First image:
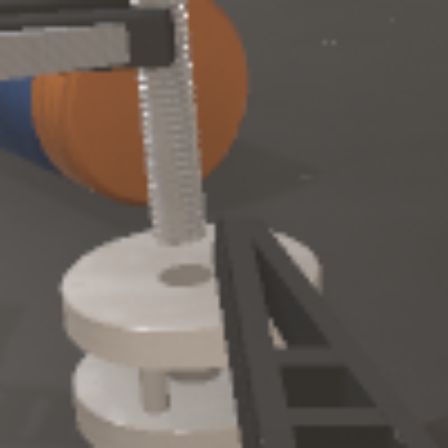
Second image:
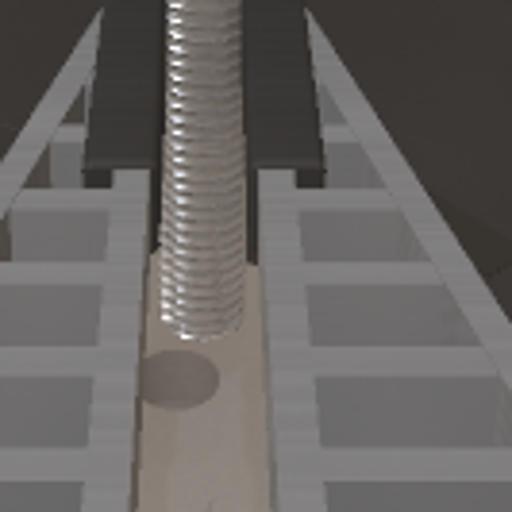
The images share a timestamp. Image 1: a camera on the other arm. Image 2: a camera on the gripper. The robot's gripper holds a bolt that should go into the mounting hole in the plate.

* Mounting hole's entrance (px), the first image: (186, 275)
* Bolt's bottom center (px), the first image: (179, 235)
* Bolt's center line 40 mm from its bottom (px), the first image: (159, 21)
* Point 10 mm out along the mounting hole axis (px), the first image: (181, 225)
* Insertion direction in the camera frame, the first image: [0.11, 0.94, 0.32]
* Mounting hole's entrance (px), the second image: (176, 379)
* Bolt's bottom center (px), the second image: (202, 315)
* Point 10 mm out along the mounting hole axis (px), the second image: (175, 310)
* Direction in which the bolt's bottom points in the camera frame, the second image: [0.00, 0.93, 0.38]
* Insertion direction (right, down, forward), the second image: [0.00, 0.92, 0.38]
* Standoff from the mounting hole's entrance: 9 mm
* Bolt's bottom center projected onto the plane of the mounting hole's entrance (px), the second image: (202, 379)
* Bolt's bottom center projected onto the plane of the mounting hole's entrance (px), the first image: (184, 282)
